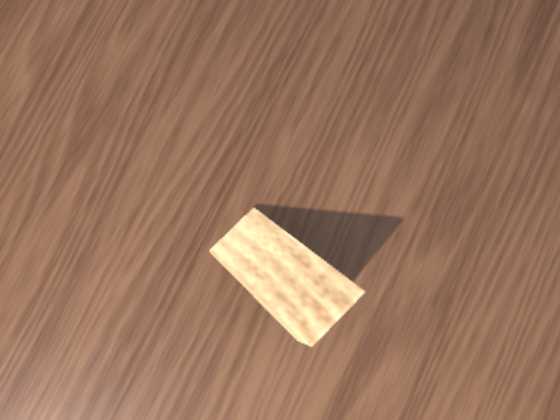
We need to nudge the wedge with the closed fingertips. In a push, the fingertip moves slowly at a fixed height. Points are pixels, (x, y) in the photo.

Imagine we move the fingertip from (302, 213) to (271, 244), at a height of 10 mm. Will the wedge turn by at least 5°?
Yes.
